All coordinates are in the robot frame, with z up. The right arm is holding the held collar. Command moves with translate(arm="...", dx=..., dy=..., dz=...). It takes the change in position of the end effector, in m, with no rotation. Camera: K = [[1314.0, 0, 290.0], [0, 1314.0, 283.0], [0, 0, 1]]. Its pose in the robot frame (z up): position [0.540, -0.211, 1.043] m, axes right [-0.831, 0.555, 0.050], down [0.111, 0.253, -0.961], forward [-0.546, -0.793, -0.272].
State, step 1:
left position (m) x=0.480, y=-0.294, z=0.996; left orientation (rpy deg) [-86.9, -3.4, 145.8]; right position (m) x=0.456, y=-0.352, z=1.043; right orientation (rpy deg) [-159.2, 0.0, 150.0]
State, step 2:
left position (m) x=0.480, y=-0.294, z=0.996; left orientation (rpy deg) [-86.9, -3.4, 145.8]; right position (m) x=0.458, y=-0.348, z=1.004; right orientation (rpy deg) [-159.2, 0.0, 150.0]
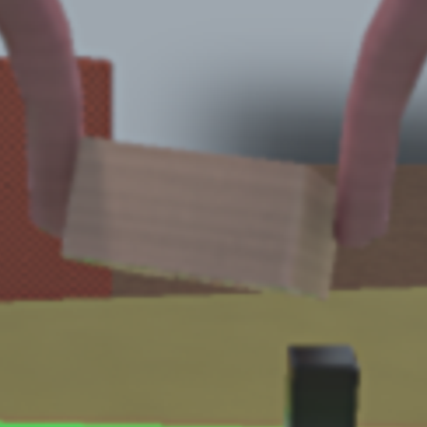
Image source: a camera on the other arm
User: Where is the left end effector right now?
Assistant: x=0.480, y=-0.294, z=0.996
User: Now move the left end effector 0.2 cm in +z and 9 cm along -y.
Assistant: translate(arm="left", dx=0.000, dy=-0.090, dz=0.002)
